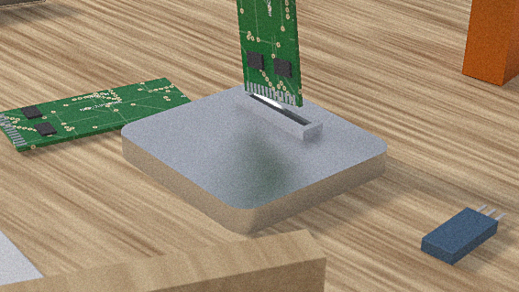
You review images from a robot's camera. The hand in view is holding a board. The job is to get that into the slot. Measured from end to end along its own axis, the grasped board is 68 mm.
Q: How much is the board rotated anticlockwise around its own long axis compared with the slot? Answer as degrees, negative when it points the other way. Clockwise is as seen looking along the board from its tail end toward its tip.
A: 0

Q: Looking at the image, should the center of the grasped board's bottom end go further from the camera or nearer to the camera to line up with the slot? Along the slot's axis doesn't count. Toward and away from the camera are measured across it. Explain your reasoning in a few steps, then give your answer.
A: Tip at (273, 98), slot at (278, 108)
Gap along the axis ≈ 5.3 mm
Pushed straight in, it lands at (272, 112)
Its miss has a component of 4.7 px nearer to the camera
Scale that way ≈ 1.33 px/mm
Offset = 4.7 / 1.33 = 3.5 mm
=> Further

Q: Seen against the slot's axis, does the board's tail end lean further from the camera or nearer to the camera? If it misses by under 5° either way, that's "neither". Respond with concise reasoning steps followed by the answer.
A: If it were straight, the board would be seen about 64° from end-on
It's seen about 71° from end-on
Its tail end leans 71 - 64 = 7° further from the camera, so its tip points nearer to the camera
=> Further
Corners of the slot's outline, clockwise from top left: (247, 94), (253, 92), (309, 122), (303, 124)
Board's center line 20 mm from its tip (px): (268, 41)
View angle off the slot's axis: 63°
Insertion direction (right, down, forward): [-0.04, 0.82, 0.57]
